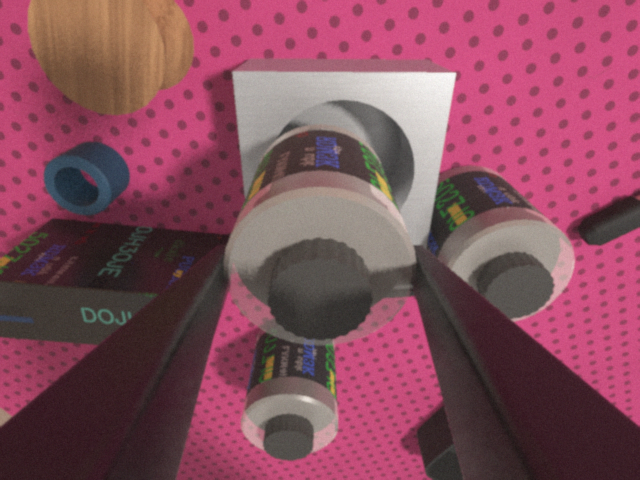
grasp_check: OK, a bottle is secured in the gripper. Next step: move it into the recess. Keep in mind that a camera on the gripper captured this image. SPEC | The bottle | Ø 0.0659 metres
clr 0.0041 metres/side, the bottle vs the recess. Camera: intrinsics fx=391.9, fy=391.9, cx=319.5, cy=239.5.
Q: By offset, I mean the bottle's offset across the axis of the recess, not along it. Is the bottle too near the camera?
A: No

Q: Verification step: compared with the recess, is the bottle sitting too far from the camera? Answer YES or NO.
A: YES

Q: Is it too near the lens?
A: No

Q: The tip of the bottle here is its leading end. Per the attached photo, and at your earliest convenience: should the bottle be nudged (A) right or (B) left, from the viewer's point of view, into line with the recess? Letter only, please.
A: A

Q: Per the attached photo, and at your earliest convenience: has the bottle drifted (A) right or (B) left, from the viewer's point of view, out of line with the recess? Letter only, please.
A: B
